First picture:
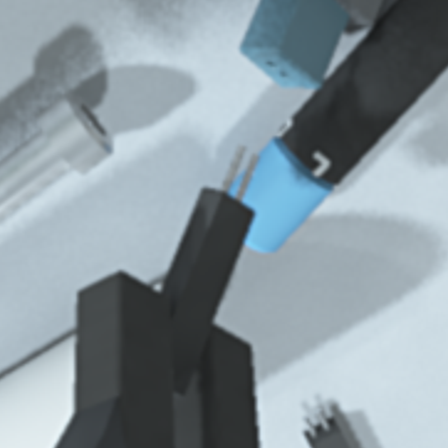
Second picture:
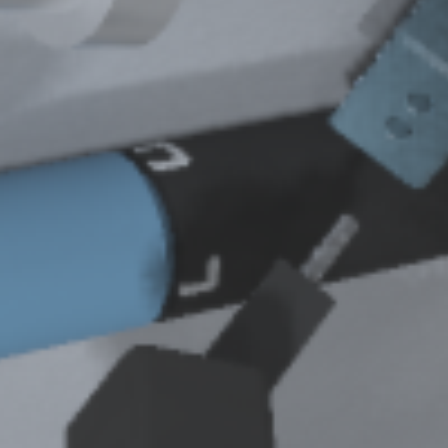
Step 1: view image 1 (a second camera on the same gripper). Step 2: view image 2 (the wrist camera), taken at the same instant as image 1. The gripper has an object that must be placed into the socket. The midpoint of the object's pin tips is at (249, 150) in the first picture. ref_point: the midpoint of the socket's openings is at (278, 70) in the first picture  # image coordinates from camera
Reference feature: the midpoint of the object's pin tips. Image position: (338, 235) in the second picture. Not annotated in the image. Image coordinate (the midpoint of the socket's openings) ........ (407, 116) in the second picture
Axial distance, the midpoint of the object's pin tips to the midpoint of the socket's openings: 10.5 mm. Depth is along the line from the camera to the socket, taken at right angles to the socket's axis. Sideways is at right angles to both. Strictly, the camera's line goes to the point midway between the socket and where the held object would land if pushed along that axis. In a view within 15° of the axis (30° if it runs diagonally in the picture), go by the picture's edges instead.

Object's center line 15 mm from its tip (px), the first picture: (200, 273)
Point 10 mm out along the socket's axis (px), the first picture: (247, 146)
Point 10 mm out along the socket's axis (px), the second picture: (332, 223)
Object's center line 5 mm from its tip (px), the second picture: (294, 294)
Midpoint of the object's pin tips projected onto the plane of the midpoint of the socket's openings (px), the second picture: (416, 122)
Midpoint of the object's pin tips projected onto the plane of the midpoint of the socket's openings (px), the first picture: (282, 70)
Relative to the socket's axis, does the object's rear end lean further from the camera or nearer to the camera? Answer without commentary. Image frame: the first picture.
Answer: Further
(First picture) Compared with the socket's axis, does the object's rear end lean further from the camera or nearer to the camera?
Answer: Further
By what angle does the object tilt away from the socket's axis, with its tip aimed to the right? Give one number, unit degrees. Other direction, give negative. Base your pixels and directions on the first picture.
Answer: -0.7
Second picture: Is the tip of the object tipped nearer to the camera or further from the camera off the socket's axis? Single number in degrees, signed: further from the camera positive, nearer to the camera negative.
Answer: -2.2
